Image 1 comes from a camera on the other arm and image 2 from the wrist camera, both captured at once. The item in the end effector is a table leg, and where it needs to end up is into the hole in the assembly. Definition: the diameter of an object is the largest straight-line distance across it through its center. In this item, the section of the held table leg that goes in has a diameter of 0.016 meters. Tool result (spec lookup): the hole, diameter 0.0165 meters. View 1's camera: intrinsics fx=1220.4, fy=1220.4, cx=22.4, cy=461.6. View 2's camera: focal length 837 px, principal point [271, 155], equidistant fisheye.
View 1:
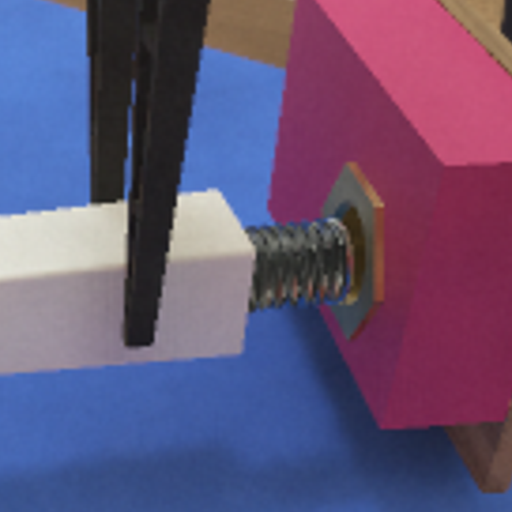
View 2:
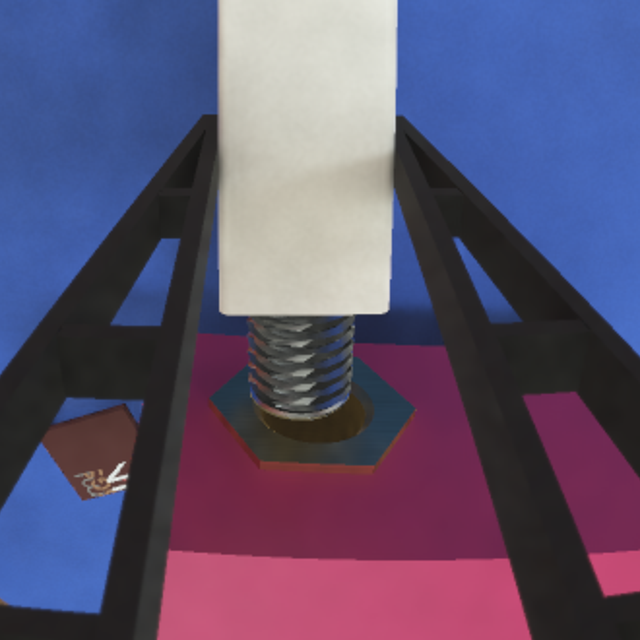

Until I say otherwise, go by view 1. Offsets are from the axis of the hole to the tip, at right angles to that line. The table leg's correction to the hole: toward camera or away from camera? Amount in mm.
Away from camera, 2.0 mm.
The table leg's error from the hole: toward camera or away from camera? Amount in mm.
Toward camera, 2.0 mm.
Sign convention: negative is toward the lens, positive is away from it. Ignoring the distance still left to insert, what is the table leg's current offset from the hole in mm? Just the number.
-2.0
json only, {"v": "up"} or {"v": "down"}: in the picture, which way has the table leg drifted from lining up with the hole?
{"v": "down"}
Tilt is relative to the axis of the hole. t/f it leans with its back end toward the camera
true
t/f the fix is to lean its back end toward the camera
false
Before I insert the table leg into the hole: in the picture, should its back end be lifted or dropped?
Lifted
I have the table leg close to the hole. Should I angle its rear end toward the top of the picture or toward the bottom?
Top
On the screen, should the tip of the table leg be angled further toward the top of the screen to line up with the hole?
No
